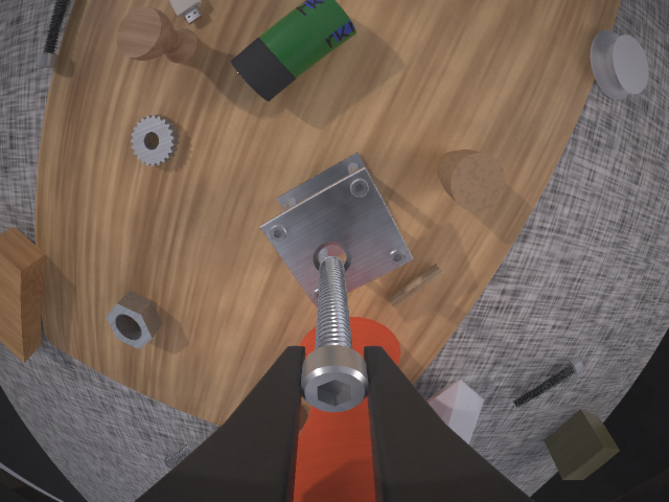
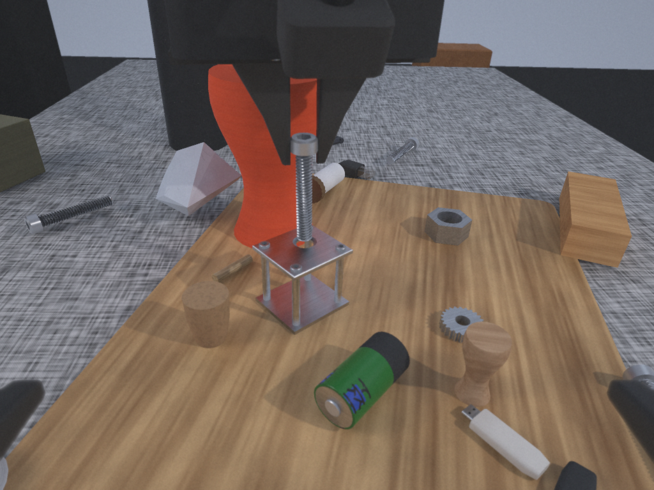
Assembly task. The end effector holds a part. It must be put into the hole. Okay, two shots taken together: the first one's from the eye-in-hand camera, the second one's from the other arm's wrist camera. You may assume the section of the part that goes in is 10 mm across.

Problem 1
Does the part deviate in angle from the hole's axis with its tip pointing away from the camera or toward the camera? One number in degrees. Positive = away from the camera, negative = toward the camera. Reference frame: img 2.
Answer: 2
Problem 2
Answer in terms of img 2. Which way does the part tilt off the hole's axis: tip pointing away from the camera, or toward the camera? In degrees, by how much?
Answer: 2° away
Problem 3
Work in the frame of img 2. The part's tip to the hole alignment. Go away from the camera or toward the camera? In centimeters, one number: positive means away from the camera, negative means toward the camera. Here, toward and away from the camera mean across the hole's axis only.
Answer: -0.27
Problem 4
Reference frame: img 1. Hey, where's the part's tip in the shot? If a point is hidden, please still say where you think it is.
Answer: (331, 266)
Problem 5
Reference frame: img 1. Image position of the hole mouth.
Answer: (332, 259)
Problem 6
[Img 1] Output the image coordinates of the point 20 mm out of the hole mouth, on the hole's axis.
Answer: (331, 284)
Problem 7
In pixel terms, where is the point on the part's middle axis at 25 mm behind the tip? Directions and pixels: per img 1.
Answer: (332, 298)
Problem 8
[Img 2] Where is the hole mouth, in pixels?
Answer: (304, 241)
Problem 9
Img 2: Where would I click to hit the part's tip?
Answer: (304, 237)
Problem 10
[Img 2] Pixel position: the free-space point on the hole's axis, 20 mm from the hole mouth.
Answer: (305, 214)
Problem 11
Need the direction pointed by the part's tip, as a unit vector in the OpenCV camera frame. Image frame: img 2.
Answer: [-0.02, 0.82, 0.57]
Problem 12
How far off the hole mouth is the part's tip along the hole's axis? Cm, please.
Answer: 0.13 cm
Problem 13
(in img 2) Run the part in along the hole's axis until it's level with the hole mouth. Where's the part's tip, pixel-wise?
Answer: (304, 239)
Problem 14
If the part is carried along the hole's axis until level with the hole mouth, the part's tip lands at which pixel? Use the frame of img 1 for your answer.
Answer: (331, 265)
